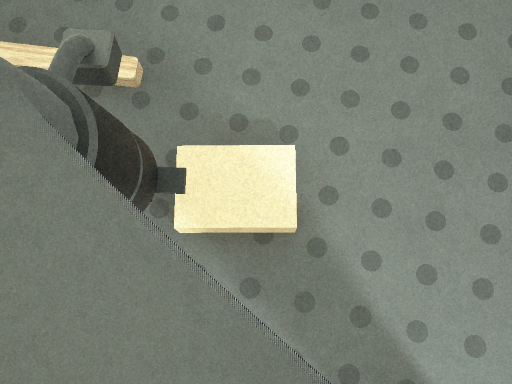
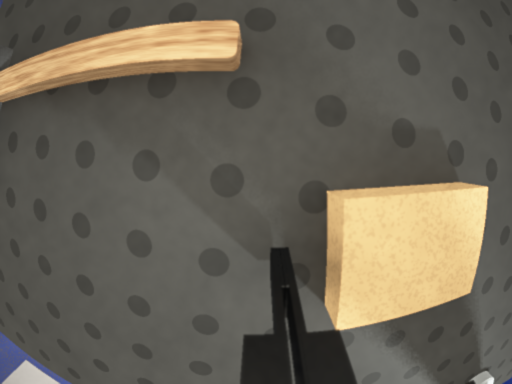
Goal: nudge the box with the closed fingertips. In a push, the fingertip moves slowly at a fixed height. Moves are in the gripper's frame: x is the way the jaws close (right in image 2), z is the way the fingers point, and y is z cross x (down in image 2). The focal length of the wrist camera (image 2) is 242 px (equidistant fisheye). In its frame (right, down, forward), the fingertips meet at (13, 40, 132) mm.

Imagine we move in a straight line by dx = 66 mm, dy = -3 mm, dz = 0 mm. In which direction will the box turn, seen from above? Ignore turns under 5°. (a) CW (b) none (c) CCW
b

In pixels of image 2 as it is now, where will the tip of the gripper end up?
(384, 250)
